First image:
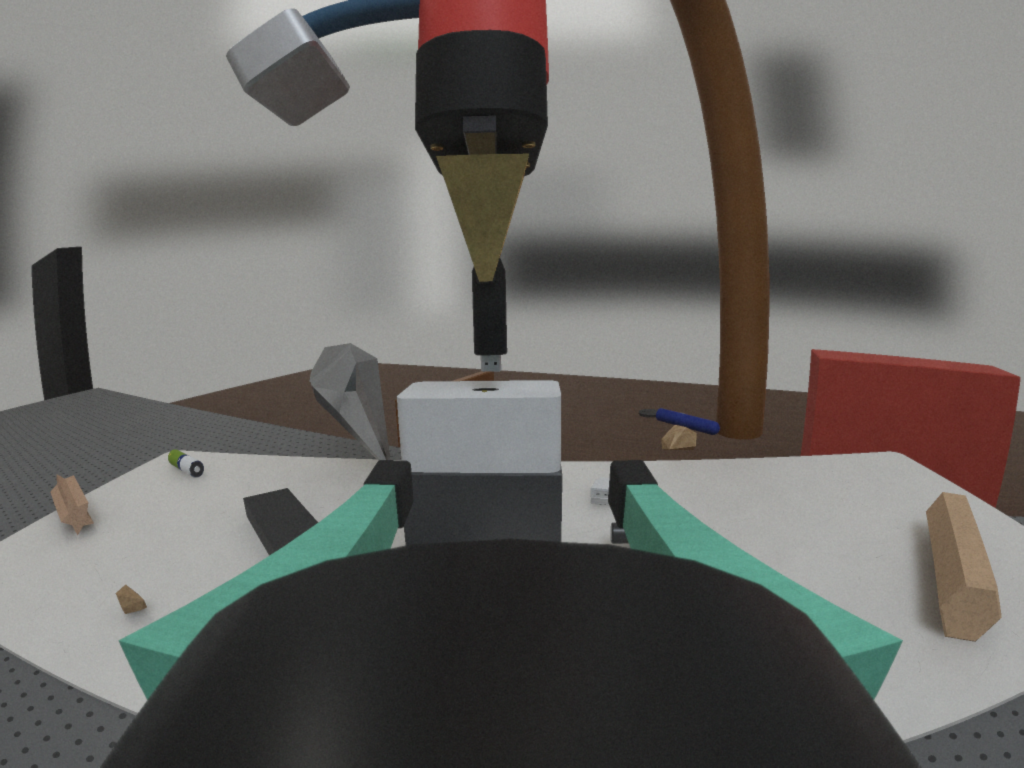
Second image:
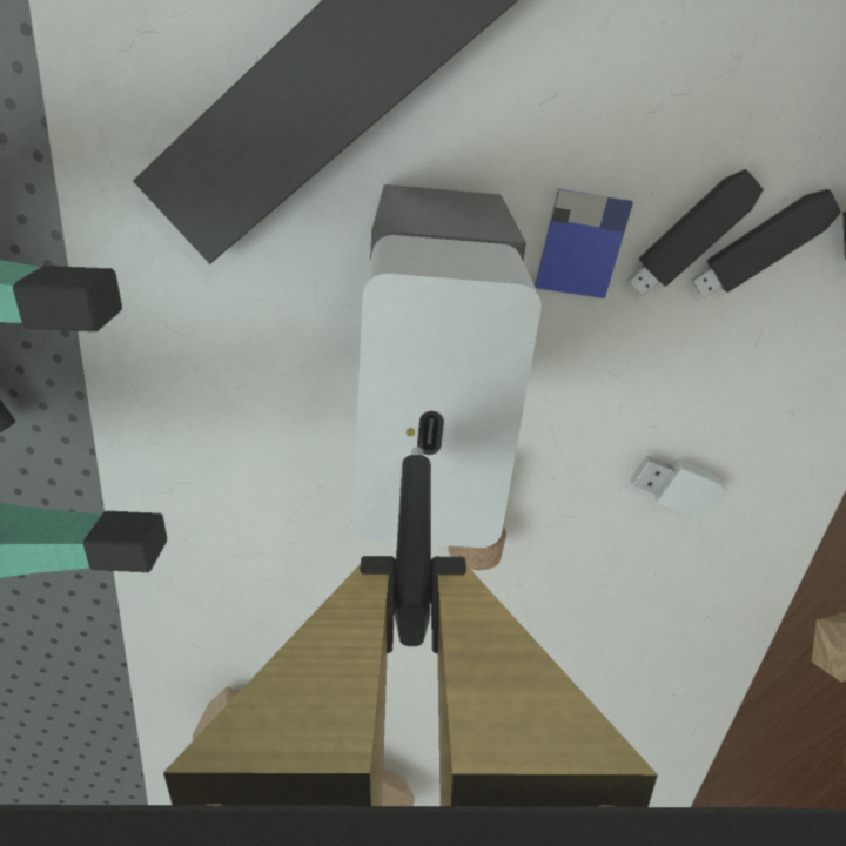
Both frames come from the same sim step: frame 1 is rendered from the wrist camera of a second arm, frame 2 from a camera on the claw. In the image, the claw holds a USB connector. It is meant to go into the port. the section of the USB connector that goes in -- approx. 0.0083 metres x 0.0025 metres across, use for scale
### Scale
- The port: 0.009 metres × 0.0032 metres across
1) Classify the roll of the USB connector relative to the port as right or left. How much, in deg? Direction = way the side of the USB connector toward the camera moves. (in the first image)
4 deg right
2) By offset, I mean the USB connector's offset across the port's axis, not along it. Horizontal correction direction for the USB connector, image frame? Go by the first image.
left
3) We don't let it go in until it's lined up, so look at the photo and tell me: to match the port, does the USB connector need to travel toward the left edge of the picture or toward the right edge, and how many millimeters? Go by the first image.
Toward the left edge, 2.5 mm
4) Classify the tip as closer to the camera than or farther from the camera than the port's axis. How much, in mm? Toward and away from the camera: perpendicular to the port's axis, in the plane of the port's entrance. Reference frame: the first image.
3.0 mm closer
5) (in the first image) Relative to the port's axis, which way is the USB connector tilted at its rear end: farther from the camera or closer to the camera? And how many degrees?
1 deg closer
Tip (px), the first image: (491,371)
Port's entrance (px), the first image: (485,389)
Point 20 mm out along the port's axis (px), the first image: (484,341)
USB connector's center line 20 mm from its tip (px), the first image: (489,322)
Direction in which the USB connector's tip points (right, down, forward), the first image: [0.02, 0.98, 0.22]
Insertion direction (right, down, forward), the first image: [0.02, 0.98, 0.21]
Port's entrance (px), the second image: (430,433)
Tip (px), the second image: (416,463)
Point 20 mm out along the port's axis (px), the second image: (431,484)
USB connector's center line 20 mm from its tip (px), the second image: (415,520)
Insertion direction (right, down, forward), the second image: [0.00, -0.49, 0.87]
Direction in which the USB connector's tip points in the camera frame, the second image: [0.01, -0.49, 0.87]
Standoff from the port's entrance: 8.2 mm
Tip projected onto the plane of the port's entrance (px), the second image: (417,443)
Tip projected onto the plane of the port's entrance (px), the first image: (491,390)
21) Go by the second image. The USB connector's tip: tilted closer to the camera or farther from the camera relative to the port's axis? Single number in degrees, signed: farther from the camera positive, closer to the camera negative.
0
